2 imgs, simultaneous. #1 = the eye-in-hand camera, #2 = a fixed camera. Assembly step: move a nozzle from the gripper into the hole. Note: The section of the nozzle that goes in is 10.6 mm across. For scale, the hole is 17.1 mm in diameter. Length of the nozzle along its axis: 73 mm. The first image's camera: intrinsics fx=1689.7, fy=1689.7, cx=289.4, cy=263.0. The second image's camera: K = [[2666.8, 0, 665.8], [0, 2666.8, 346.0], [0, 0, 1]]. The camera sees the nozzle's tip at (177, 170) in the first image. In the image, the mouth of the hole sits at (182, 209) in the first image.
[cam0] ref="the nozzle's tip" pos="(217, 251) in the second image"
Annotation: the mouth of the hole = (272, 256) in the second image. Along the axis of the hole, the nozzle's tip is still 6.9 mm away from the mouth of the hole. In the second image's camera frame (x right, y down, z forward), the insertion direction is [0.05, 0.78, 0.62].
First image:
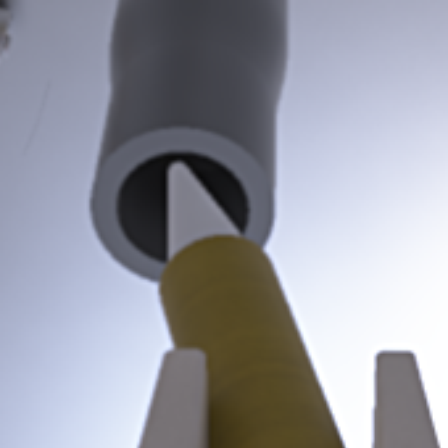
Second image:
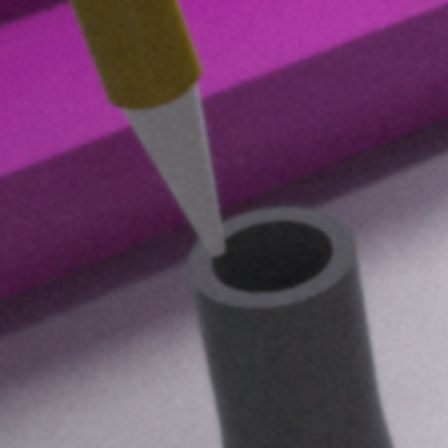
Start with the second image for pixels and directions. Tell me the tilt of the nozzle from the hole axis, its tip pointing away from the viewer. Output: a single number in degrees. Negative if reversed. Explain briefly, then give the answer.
If it were straight, the nozzle would be seen about 55° from end-on
It's seen about 65° from end-on
Its rear end leans 65 - 55 = 10° away from the viewer, so its tip points toward the viewer
So: -10

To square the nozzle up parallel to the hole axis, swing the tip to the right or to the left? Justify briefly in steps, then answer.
Tip at (217, 251)
30 mm back along its center line: (144, 55)
If it were straight, that would be at (180, 64)
The difference has a component of 34.9 px to the left
At about 7.82 px/mm, that's 34.9 / 7.82 = 4.5 mm
Its rear end leans asin(4.5 / 30) = 9° that way, so its tip points to the right
So: left

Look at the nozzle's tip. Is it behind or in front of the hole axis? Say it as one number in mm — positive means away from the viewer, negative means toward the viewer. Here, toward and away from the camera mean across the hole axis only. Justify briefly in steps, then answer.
The second image: tip at (217, 251), hole at (272, 256)
The first image: tip at (177, 170), hole at (182, 209)
Let g be the gap along the axis, d the offset away from the second image's camera, and s the offset to the right in the second image
s ≈ -7.2 mm
In the second image it looks 1.8 mm out along the axis: 0.82 g + 0.58 d + 0.01 s = 1.8
In the first image it looks -1.1 mm across the axis (right is positive): 0.81 d - 0.59 s = -1.1
Solving: g = 7.0 mm, d = -6.6 mm
So: -6.6
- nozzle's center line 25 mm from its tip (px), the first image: (216, 281)
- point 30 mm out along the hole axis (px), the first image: (168, 346)
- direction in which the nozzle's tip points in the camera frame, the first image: [-0.22, -0.53, 0.82]
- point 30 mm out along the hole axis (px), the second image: (239, 74)
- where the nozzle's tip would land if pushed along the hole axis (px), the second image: (225, 292)
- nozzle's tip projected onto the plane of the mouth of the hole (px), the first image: (180, 142)
